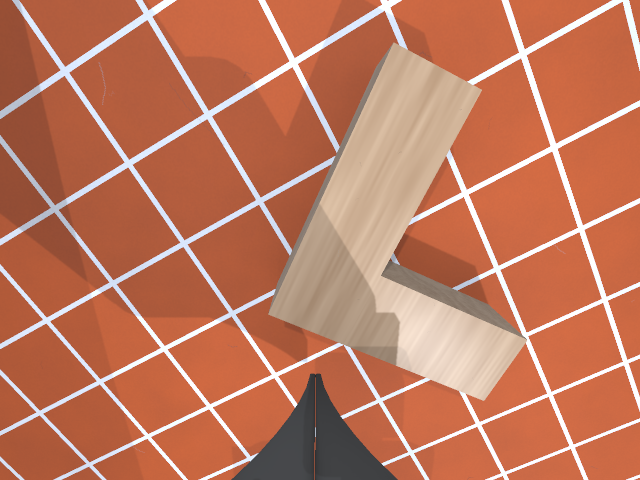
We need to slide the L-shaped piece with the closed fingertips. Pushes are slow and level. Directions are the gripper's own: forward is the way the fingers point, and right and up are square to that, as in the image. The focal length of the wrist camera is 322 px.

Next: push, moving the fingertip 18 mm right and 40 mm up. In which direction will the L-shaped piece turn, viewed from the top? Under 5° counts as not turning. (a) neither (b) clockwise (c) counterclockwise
a
